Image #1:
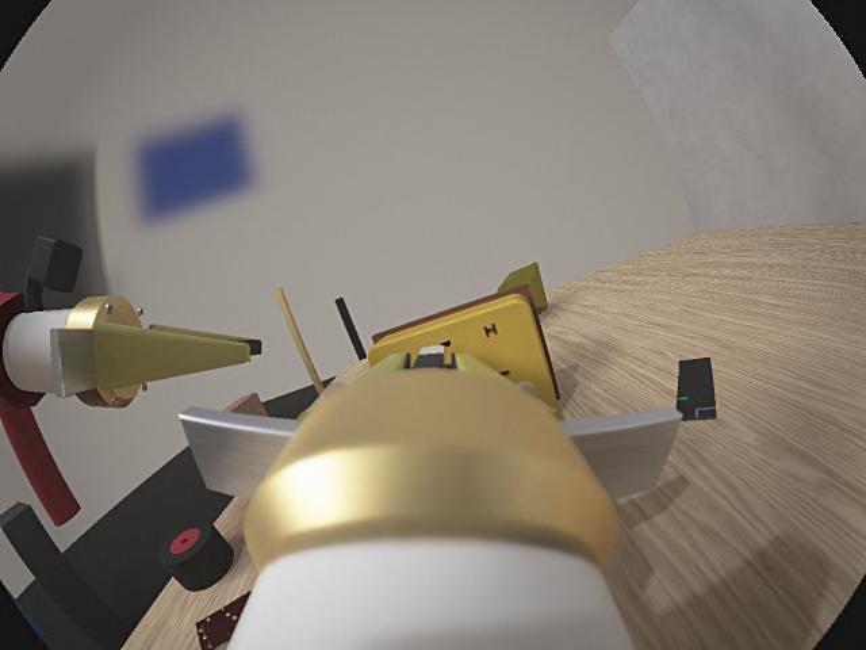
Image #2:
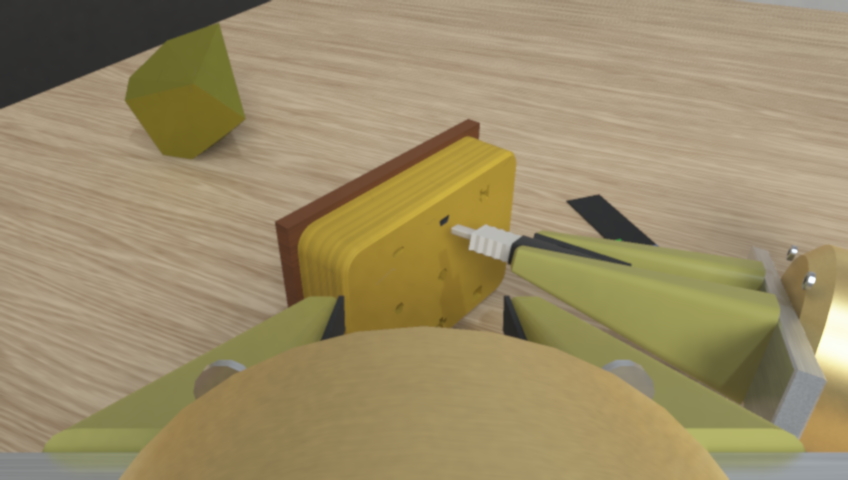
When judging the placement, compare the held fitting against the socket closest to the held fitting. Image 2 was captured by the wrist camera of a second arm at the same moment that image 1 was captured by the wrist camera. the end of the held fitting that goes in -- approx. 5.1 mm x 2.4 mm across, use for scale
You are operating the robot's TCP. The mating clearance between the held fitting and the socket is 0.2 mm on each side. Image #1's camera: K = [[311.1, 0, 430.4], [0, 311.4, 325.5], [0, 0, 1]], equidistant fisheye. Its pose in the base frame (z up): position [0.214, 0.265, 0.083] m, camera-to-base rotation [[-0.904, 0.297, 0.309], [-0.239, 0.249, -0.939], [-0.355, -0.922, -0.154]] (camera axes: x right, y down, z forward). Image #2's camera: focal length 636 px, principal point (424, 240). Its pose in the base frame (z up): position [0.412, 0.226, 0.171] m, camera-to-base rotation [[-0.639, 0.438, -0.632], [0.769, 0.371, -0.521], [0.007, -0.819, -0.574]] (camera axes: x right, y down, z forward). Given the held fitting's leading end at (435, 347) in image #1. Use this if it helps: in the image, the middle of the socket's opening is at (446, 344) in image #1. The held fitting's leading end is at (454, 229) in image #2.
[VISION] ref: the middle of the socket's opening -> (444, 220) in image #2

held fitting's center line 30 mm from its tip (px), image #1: (429, 366)
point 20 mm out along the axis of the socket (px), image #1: (438, 357)
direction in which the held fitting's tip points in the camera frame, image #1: [0.09, -0.20, 0.98]
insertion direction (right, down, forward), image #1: [0.24, -0.25, 0.94]
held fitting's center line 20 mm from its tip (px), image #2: (507, 246)
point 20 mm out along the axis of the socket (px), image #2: (490, 241)
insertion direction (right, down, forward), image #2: [-0.77, -0.37, 0.52]
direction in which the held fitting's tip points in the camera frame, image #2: [-0.86, -0.30, 0.41]
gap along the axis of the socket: 7.4 mm
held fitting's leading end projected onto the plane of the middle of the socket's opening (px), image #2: (437, 221)
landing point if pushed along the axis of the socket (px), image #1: (438, 343)

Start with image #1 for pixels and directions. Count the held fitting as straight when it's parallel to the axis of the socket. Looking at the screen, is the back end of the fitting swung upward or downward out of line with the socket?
upward

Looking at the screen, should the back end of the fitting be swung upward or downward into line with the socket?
downward

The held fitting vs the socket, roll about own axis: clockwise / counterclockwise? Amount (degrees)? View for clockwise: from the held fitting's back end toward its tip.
Can't tell exactly from this view: somewhere between 20° clockwise and 9° counterclockwise. A closer look or another angle would help.
